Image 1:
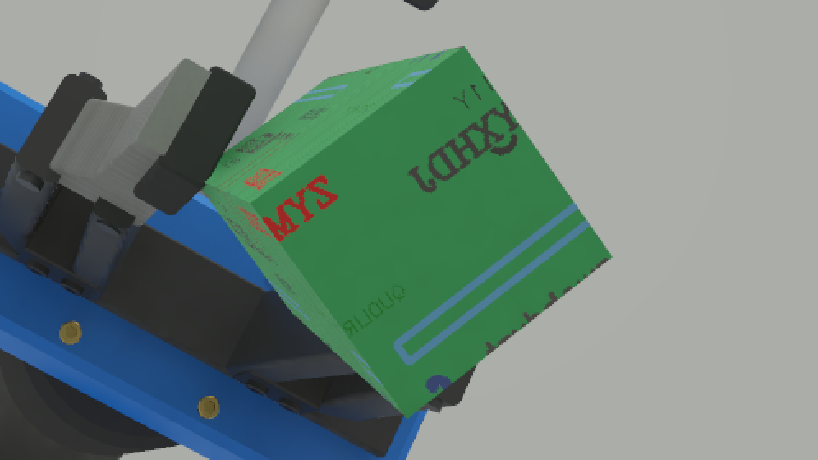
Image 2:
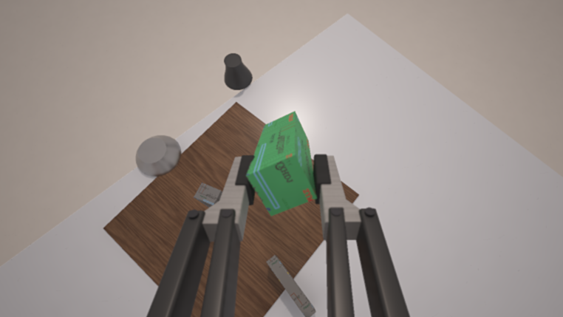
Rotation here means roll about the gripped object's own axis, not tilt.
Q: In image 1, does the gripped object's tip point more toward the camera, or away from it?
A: Toward
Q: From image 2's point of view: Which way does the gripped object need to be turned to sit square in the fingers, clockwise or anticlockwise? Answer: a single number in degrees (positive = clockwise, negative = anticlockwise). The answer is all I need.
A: 24
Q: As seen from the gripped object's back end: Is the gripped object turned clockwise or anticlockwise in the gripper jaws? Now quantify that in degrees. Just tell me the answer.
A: 24 deg anticlockwise
